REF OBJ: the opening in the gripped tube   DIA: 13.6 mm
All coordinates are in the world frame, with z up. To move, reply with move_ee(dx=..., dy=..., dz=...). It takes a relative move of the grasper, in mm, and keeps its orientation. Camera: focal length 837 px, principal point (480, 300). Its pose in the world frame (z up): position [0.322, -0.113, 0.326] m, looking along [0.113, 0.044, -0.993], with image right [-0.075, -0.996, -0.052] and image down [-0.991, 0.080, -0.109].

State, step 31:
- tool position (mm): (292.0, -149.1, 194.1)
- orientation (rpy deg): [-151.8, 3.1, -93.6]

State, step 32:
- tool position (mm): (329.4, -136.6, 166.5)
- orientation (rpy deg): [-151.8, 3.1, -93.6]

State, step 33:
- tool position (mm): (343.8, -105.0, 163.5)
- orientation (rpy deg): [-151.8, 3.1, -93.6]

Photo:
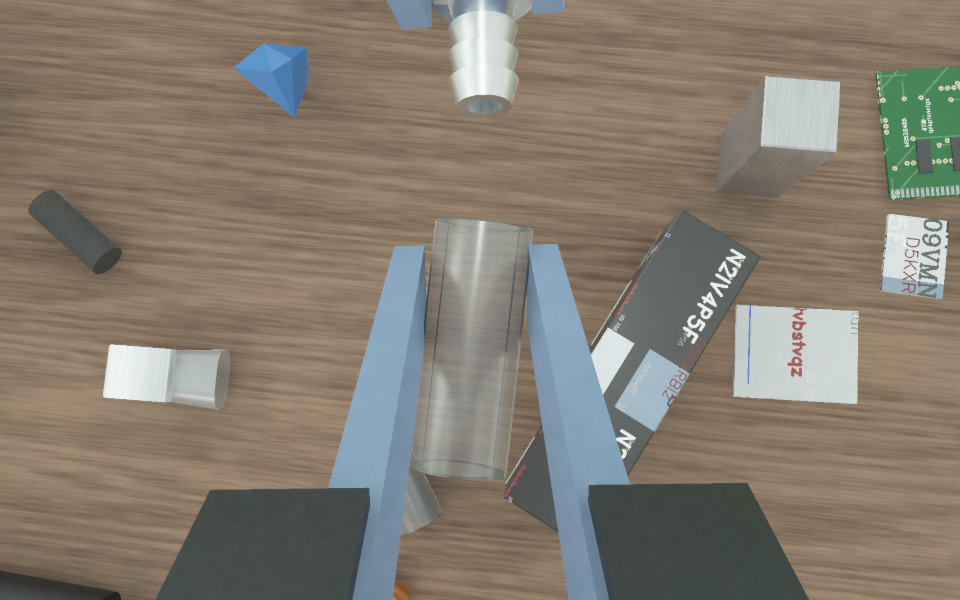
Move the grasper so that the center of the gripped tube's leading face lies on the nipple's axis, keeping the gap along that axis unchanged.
move_ee(dx=0.6, dy=-0.6, dz=6.3)

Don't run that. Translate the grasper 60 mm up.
move_ee(dx=0.0, dy=0.0, dz=60.0)
